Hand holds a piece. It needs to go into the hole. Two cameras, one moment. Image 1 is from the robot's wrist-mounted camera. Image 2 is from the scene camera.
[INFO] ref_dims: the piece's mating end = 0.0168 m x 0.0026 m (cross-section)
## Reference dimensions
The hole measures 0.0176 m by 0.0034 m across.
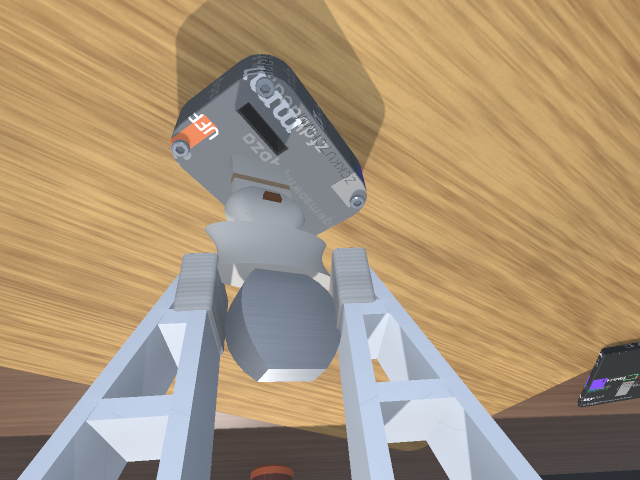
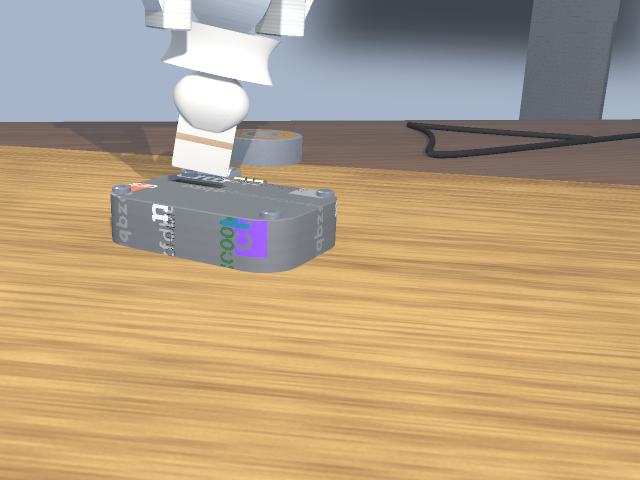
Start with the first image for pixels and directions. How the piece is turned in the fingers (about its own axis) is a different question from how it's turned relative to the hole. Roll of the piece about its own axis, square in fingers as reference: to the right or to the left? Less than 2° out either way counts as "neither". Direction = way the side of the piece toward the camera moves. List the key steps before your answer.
Across its tip, its midline runs from [231, 156] to [281, 169]
Square in the fingers, that would run from [230, 165] to [283, 160]
So it's rolled about 25° to the right
So: Right

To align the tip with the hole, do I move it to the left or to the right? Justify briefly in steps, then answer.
Tip at [257, 163], hole at [263, 130]
Gap along the axis ≈ 5.6 mm
Pushed straight in, it lands at [258, 152]
Its miss has a component of 4.3 px to the left
Scale that way ≈ 3.34 px/mm
Offset = 4.3 / 3.34 = 1.3 mm
So: Right

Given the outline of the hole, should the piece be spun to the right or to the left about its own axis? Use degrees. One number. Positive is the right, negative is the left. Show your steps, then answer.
Across its tip, its midline runs from [231, 156] to [281, 169]
Matched to the hole, that would run from [239, 147] to [273, 177]
So it's rolled about 29° to the left
So: 29

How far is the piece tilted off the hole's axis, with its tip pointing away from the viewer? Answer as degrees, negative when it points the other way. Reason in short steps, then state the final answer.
If it were straight, the piece would be seen about 34° from end-on
It's seen about 41° from end-on
Its tail end leans 41 - 34 = 7° away from the viewer, so its tip points toward the viewer
So: -7

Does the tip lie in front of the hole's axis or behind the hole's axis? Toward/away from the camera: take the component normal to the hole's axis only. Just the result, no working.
Behind

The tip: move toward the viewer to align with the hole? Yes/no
Yes

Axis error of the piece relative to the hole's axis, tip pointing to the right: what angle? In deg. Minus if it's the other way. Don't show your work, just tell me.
-8

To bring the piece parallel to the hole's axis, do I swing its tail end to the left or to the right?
Left
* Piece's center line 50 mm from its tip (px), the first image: [281, 308]
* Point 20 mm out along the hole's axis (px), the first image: [261, 169]
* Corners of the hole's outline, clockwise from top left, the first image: [239, 111], [248, 104], [286, 148], [277, 154]
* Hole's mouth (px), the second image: [198, 183]
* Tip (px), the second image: [199, 170]
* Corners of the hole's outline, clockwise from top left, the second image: [172, 180], [179, 179], [225, 186], [219, 187]
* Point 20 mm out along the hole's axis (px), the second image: [198, 119]
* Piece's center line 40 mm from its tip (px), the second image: [222, 35]
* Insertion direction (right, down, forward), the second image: [-0.05, 0.96, 0.28]
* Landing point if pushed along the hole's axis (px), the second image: [199, 188]

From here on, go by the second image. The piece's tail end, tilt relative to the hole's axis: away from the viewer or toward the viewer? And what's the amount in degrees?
Toward, 4°

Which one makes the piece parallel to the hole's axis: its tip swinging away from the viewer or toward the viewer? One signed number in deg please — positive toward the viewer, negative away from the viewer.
4

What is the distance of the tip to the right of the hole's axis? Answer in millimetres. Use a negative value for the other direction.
0.3
